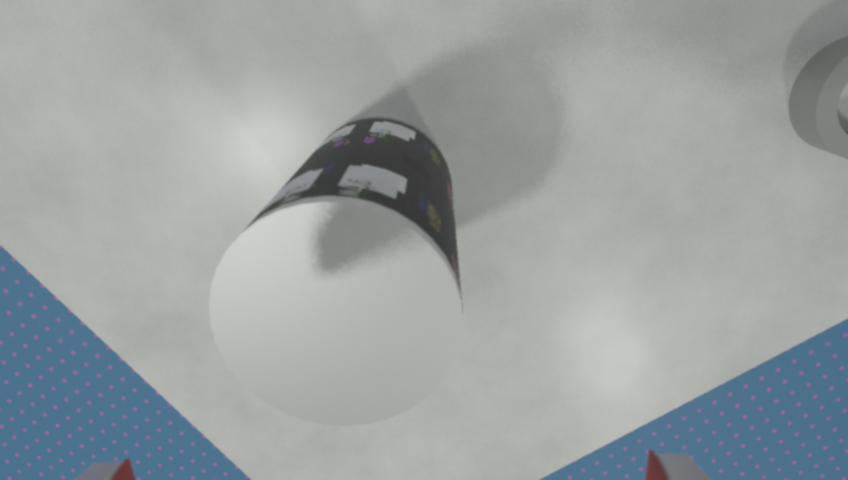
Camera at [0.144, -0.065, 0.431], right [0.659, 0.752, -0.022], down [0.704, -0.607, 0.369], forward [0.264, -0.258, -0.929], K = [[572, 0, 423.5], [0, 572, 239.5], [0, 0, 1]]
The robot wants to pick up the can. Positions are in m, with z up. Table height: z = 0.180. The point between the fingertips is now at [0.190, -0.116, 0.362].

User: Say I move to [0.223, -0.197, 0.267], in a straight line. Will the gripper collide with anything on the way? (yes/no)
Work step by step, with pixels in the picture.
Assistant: Path of the gripper's tip: [387, 479] to [304, 446]
Height above the table: 0.182 m to 0.087 m
Nothing is in the way.
Answer: no
